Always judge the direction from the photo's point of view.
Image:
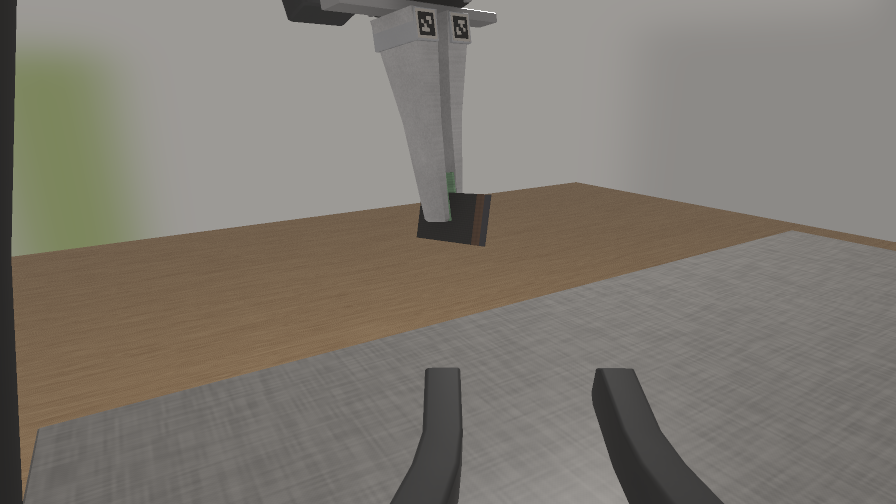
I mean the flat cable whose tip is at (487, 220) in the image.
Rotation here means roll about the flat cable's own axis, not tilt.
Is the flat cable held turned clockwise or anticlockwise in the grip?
Clockwise
